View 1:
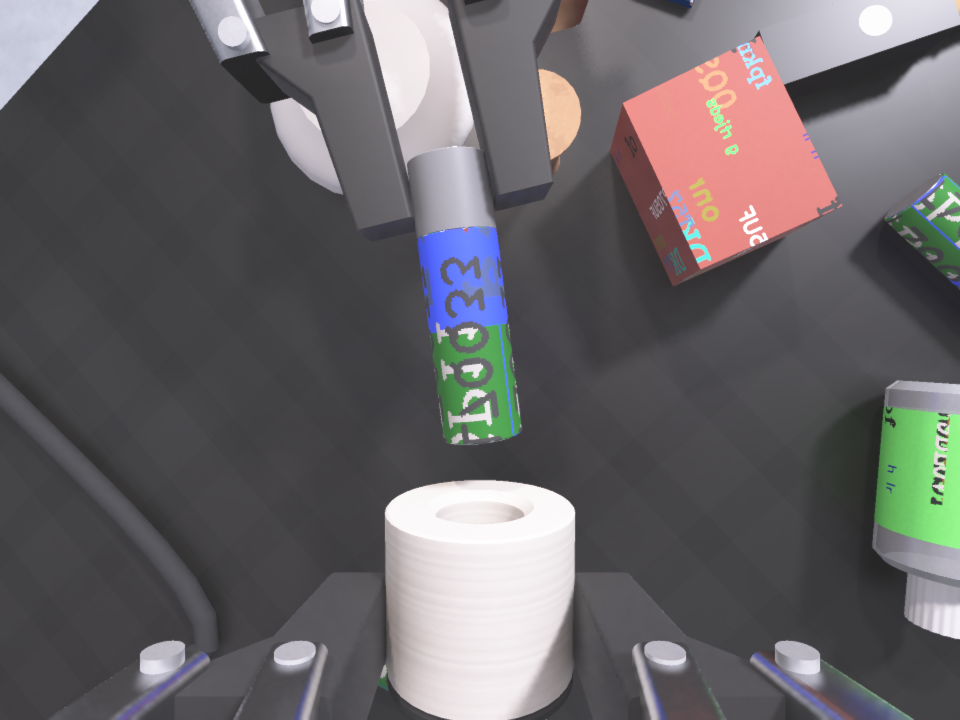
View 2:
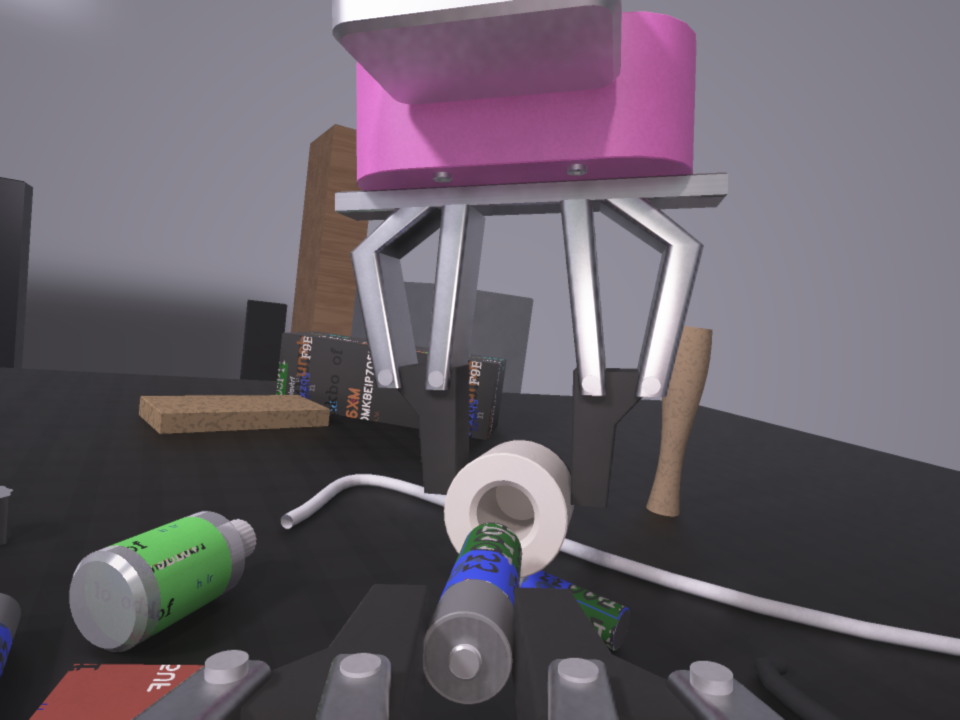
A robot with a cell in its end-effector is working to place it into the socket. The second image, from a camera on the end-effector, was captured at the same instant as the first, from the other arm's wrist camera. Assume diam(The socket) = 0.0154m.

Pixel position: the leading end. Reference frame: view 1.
(483, 436)

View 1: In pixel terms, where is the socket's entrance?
(479, 505)

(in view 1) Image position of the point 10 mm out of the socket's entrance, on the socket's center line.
(479, 448)

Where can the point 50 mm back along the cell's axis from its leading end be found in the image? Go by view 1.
(446, 158)

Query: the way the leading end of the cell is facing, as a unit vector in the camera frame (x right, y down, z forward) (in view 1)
[0.13, 0.99, 0.06]

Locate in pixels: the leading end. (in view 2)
(492, 551)

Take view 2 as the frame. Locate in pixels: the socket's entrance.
(504, 516)

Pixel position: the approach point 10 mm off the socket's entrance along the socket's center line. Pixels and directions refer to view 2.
(496, 526)

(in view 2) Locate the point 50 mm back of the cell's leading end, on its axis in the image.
(465, 659)

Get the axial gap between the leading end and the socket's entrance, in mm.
10.9 mm

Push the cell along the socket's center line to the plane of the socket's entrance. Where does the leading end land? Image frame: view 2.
(501, 538)

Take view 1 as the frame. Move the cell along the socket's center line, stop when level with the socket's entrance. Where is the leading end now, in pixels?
(483, 495)

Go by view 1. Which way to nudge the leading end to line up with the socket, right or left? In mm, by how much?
Left, 0.6 mm

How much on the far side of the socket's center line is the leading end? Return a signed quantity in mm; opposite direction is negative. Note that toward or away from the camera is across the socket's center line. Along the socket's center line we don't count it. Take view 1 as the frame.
+5.8

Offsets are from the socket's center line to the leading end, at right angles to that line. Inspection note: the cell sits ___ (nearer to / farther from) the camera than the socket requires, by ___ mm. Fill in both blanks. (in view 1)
Farther from, 5.8 mm

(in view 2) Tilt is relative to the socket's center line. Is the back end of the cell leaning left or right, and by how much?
Right, 7°

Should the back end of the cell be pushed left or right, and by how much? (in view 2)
Left, 7°

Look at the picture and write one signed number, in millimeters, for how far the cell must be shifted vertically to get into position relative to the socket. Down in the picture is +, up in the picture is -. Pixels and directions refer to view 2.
-5.8 mm

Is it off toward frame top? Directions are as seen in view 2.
No

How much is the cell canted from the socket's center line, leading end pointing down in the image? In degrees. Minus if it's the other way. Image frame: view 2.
-1
